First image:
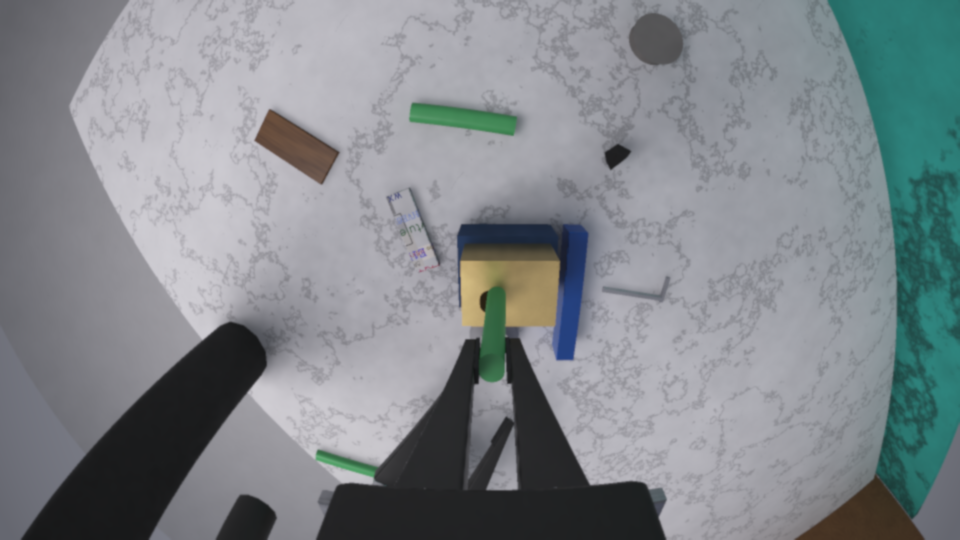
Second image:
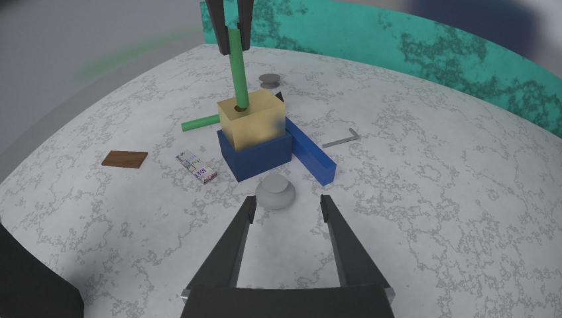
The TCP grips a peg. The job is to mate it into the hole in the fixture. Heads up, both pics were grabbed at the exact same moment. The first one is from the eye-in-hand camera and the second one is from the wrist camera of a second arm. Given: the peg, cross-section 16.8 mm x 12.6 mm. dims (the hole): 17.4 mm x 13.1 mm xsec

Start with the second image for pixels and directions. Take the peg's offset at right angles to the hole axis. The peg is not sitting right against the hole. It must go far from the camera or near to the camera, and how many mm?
Near to the camera, by 5.3 mm.
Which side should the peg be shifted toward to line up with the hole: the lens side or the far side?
the lens side
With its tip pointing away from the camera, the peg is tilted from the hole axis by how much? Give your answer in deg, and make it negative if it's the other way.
1
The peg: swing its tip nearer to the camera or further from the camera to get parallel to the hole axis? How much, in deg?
nearer, 1°
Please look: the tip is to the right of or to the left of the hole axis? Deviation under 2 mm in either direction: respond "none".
right
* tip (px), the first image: (496, 297)
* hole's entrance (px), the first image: (489, 302)
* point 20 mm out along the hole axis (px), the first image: (489, 314)
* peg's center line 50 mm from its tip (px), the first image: (494, 333)
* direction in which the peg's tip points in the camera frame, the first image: [0.06, -0.35, 0.93]
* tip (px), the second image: (243, 104)
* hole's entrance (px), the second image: (240, 108)
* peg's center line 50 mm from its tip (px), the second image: (237, 63)
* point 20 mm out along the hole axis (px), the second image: (238, 92)
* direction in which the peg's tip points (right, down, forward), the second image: [0.05, 0.72, 0.69]
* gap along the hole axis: 1.4 mm
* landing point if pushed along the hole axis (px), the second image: (243, 105)
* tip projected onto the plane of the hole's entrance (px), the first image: (496, 297)
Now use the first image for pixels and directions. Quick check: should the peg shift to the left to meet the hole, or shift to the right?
It should shift to the left.
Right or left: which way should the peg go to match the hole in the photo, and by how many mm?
Left, 5.1 mm
